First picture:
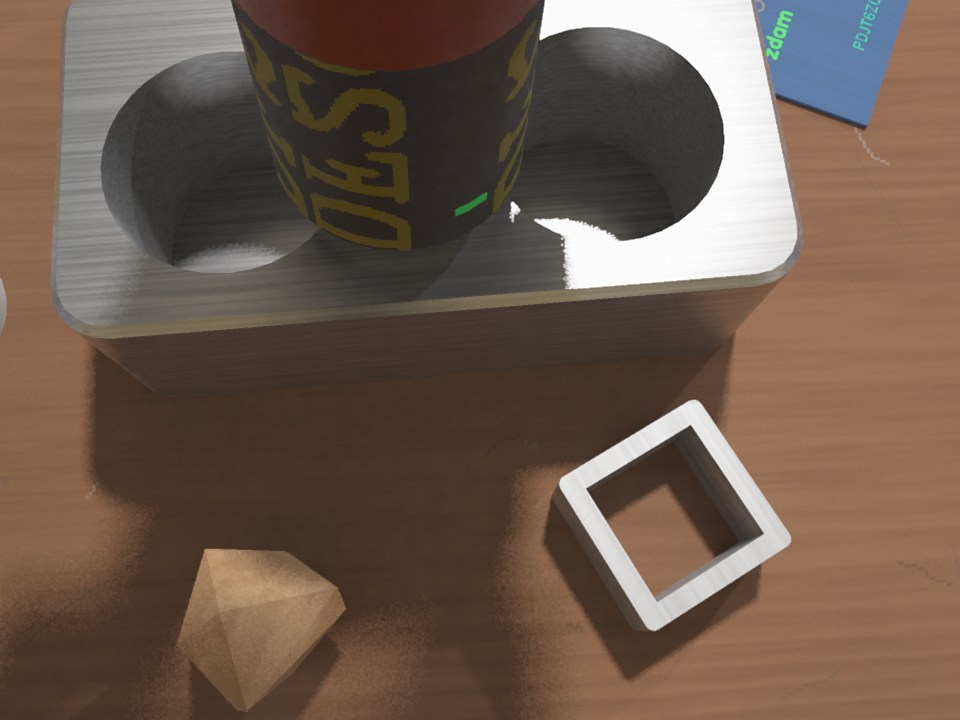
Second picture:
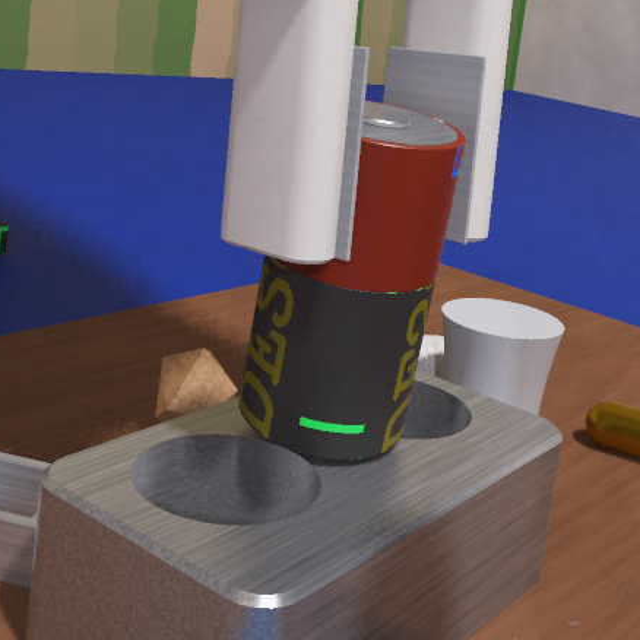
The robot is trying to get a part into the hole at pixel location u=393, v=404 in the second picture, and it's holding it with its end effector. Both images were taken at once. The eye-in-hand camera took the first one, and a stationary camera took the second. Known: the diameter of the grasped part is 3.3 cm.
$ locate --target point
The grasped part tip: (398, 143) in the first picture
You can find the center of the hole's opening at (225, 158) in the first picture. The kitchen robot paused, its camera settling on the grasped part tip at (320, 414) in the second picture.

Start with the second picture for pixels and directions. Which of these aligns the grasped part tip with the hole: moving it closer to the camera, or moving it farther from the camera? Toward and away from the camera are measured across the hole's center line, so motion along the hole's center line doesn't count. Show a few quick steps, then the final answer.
The second picture: tip at (320, 414), hole at (393, 404)
The first picture: tip at (398, 143), hole at (225, 158)
Let g be the gap along the axis, d the offset away from the second picture's camera, and s the offset to the right in the second picture
s ≈ -14.6 mm
In the second picture it looks -4.0 mm out along the axis: 0.93 g + 0.37 d + 0.01 s = -4.0
In the first picture it looks 21.2 mm across the axis (right is positive): -0.98 d - 0.19 s = 21.2
Solving: g = 3.3 mm, d = -18.8 mm
=> Farther
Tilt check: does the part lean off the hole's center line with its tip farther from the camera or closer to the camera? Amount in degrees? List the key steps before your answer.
Tip at (320, 414)
50 mm back along its center line: (368, 176)
If it were straight, that would be at (352, 167)
The difference has a component of 4.5 px closer to the camera
At about 0.95 px/mm, that's 4.5 / 0.95 = 4.7 mm
Its back end leans asin(4.7 / 50) = 5° that way, so its tip points farther from the camera
=> 5° farther
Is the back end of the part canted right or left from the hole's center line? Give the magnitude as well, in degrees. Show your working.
Tip at (320, 414)
50 mm back along its center line: (368, 176)
If it were straight, that would be at (352, 167)
The difference has a component of 17.7 px right
At about 5.26 px/mm, that's 17.7 / 5.26 = 3.4 mm
Its back end leans asin(3.4 / 50) = 4° that way, so its tip points left
=> 4° right
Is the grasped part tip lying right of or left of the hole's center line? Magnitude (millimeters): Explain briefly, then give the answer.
Tip at (320, 414), hole at (393, 404)
Gap along the axis ≈ 3.5 mm
Pushed straight in, it lands at (318, 430)
Its miss has a component of 70.8 px left
Scale that way ≈ 4.84 px/mm
Offset = 70.8 / 4.84 = 14.6 mm
=> 14.6 mm left
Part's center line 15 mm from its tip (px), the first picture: (394, 67)
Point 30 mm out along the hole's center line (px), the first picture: (154, 17)
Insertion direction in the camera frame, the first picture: [-0.02, 0.28, 0.96]
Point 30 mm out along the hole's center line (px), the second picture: (411, 270)
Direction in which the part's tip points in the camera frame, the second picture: [-0.18, 0.96, 0.22]
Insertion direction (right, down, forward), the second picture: [-0.12, 0.98, 0.13]
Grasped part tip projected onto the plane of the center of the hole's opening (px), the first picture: (400, 156)
